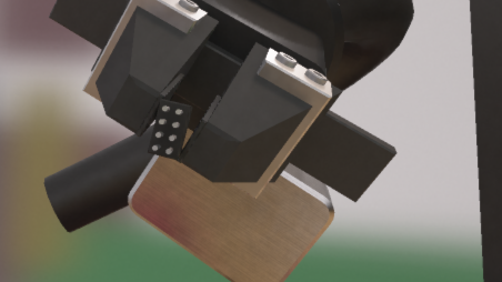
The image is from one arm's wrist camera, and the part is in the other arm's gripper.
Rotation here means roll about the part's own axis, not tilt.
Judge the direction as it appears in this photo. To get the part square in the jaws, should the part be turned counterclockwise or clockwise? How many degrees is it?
18° clockwise
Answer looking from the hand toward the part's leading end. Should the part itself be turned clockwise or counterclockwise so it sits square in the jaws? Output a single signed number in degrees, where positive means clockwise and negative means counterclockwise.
-18
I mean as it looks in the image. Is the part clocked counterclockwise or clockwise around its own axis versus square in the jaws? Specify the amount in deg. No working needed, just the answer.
18° counterclockwise
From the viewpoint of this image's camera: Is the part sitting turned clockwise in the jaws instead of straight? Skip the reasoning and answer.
no
